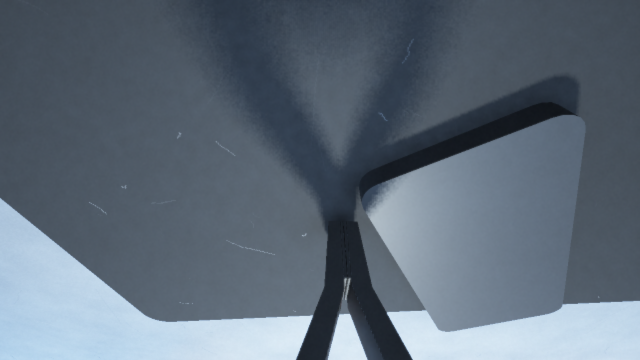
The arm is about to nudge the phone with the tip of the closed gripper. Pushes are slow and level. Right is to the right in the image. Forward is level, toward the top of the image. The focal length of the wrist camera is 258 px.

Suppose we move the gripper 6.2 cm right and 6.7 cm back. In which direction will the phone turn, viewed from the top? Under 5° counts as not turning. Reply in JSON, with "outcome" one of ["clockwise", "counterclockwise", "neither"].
{"outcome": "counterclockwise"}

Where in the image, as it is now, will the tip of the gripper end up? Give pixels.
(442, 307)

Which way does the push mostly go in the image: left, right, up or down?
right

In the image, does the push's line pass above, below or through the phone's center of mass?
Below it
